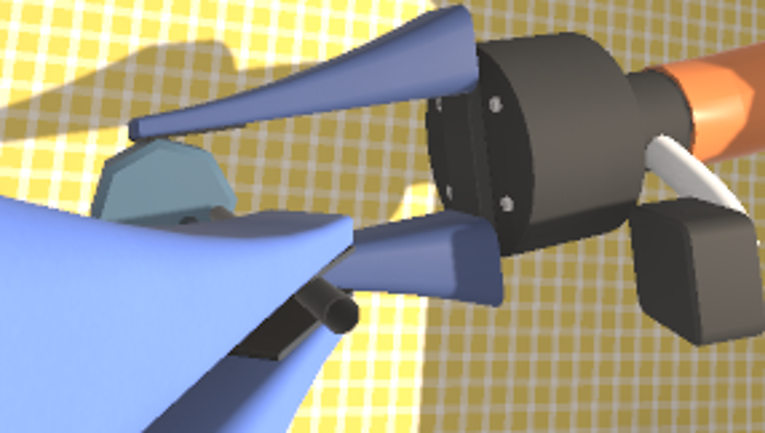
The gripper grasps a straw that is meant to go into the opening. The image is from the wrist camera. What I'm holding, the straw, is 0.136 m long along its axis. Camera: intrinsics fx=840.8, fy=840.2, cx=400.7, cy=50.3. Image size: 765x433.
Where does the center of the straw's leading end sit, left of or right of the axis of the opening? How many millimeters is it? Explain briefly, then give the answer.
Tip at [218, 214], opening at [189, 226]
Gap along the axis ≈ 2.9 mm
Pushed straight in, it lands at [217, 213]
Its miss has a component of 28.0 px right
Scale that way ≈ 3.46 px/mm
Offset = 28.0 / 3.46 = 8.1 mm
=> Right, 8.1 mm

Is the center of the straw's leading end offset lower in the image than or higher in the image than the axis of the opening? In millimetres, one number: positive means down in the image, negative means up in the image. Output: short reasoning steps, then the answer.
Tip at [218, 214], opening at [189, 226]
Gap along the axis ≈ 2.9 mm
Pushed straight in, it lands at [217, 213]
Its miss has a component of 12.1 px up in the image
Scale that way ≈ 3.42 px/mm
Offset = 12.1 / 3.42 = 3.5 mm
=> -3.5

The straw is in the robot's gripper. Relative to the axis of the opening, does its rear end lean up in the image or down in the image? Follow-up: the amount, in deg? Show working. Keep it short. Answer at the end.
Tip at [218, 214]
50 mm back along its center line: [245, 236]
If it were straight, that would be at [248, 243]
The difference has a component of 6.7 px up in the image
At about 4.24 px/mm, that's 6.7 / 4.24 = 1.6 mm
Its rear end leans asin(1.6 / 50) = 2° that way, so its tip points down in the image
=> Up, 2°
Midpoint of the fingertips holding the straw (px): [309, 266]
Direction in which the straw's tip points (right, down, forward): [-0.33, 0.08, 0.94]
